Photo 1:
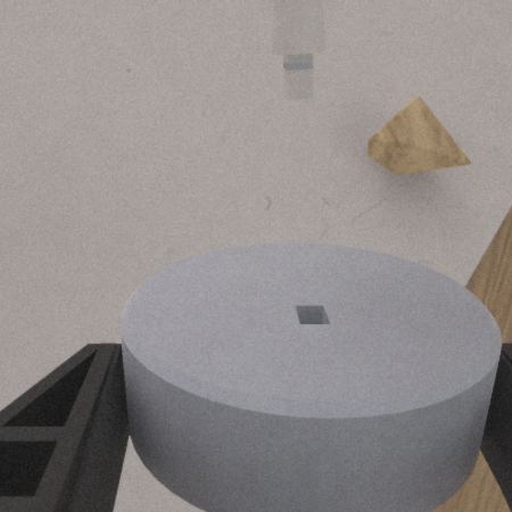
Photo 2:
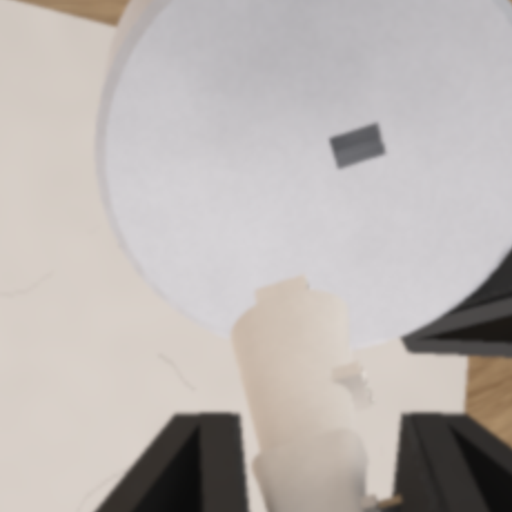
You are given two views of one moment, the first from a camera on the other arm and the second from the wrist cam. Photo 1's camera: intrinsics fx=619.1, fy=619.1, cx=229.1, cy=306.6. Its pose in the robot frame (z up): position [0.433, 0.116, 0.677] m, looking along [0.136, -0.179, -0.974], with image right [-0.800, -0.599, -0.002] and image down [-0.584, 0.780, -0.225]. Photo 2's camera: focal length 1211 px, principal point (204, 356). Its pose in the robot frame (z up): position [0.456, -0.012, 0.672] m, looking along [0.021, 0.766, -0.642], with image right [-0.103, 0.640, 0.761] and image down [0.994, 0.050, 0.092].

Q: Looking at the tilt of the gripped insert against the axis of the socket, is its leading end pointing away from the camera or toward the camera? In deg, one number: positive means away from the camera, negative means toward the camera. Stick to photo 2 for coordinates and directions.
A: -3
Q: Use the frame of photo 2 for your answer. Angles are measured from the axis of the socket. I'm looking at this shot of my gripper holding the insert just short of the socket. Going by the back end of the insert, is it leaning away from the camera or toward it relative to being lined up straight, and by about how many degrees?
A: Away from the camera, 3°
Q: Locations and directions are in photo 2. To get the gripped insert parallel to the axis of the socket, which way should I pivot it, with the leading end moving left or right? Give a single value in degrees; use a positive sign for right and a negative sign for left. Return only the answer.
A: -1
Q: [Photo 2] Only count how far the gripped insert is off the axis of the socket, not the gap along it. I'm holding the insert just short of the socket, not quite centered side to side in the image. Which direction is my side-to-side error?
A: Leftward.
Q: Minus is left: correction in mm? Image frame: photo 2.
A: 10.8 mm
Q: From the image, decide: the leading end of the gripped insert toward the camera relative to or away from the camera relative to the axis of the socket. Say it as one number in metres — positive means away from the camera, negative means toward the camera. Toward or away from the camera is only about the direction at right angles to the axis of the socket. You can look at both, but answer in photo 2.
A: 0.0019
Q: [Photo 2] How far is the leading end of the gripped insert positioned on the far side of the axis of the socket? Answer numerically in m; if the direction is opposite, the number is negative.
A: 0.0019
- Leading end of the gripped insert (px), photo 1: (298, 97)
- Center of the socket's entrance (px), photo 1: (312, 314)
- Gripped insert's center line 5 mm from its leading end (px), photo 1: (297, 54)
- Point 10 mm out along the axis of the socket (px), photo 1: (316, 240)
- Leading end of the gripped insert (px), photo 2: (284, 294)
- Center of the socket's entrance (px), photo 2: (357, 146)
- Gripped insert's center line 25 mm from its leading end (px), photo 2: (310, 467)
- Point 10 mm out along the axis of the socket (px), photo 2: (371, 180)
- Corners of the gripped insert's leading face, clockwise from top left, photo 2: (254, 288), (304, 272), (314, 300), (264, 316)
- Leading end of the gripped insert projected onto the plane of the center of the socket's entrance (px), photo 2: (265, 190)
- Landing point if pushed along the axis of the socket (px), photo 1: (290, 281)
